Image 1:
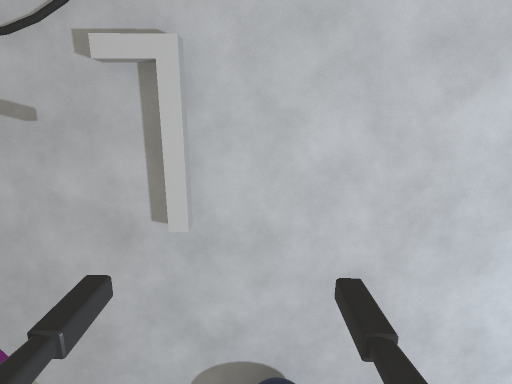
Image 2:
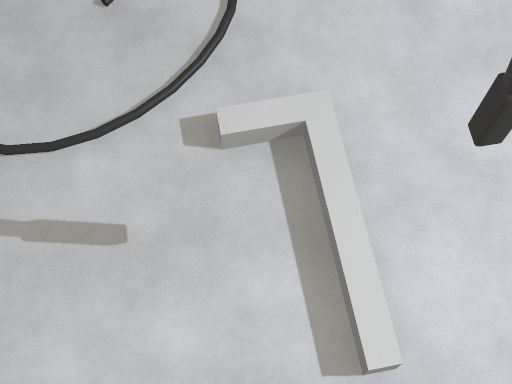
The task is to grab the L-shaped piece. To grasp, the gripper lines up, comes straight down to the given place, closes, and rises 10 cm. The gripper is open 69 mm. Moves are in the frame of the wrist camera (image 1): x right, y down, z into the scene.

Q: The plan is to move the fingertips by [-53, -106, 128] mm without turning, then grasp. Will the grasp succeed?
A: Yes.

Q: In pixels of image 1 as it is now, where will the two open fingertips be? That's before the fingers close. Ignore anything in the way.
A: [123, 87] and [217, 89]

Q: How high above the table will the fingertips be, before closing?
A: 10 mm

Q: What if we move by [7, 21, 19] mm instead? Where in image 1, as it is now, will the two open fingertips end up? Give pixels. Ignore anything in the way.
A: [156, 326] and [340, 327]

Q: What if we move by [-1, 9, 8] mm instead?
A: [121, 305] and [325, 307]
